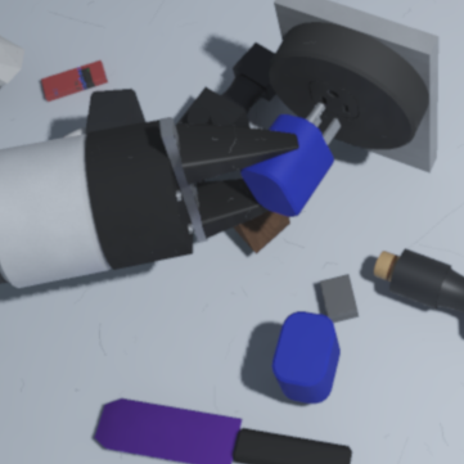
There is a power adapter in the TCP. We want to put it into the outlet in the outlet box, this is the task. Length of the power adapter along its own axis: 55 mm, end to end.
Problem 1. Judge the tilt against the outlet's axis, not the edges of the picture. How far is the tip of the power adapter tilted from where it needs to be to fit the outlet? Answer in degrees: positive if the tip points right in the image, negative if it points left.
+6°
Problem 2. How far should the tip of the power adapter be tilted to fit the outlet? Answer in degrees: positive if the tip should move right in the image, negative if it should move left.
-6°
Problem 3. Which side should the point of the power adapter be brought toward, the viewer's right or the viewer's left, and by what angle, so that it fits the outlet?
The viewer's left, 6°
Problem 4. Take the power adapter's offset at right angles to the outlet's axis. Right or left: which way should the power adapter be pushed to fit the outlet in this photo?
It should be pushed to the right.
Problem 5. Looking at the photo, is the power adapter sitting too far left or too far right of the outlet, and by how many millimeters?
Too far left, 1.0 mm
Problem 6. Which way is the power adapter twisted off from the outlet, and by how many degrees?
Counterclockwise, 18°
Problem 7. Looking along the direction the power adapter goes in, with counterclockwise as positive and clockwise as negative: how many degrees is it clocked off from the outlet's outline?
18°
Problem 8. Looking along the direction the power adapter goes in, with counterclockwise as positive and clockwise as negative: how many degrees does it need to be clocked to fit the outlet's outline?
-18°
